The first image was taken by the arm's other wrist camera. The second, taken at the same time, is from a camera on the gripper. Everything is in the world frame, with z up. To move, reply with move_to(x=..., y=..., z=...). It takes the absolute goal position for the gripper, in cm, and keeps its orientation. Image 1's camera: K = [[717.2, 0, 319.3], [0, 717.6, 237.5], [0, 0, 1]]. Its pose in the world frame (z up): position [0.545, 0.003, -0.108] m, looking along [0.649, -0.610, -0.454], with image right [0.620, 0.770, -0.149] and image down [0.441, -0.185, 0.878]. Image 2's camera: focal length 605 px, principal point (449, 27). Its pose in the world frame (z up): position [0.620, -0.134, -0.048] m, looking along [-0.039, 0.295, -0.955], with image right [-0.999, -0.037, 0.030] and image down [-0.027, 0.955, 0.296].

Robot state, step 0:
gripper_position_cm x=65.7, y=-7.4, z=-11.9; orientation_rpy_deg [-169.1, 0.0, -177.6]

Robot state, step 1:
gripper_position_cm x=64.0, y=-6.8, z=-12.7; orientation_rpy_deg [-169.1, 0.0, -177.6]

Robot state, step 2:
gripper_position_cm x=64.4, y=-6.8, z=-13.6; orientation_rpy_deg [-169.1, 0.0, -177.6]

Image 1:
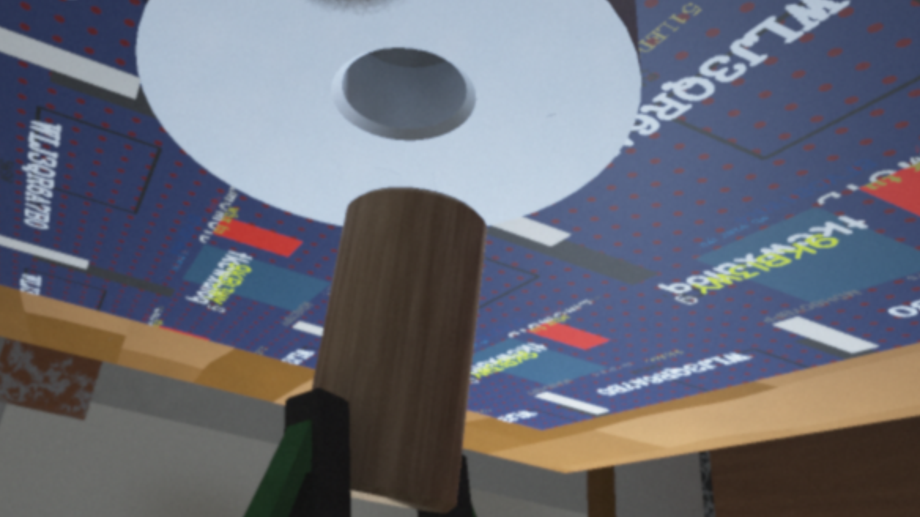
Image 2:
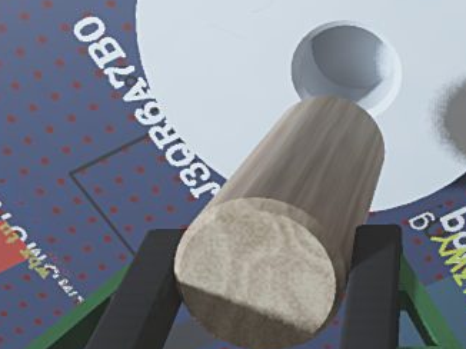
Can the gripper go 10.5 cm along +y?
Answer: move_to(x=64.4, y=3.7, z=-13.6)
